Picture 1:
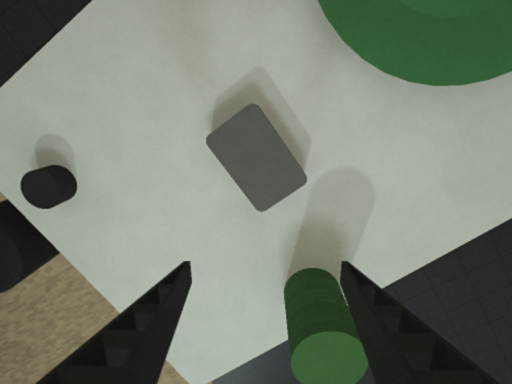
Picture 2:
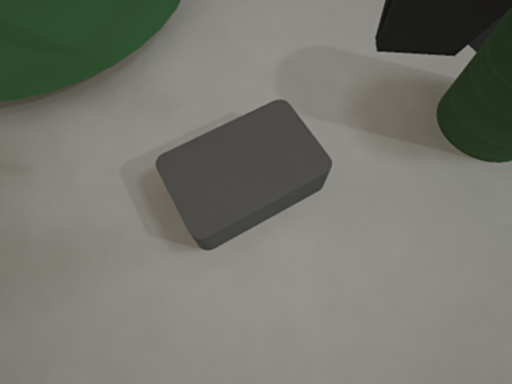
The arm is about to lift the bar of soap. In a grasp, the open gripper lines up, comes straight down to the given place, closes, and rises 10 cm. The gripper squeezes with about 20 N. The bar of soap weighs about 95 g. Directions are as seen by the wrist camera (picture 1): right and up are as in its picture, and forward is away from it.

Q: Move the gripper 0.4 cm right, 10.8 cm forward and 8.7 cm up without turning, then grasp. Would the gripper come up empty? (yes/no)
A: yes

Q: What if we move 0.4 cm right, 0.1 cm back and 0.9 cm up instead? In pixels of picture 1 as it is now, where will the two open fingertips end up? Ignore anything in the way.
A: (197, 255) and (348, 255)

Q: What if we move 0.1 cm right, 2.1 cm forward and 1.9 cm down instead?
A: (200, 293) and (332, 294)
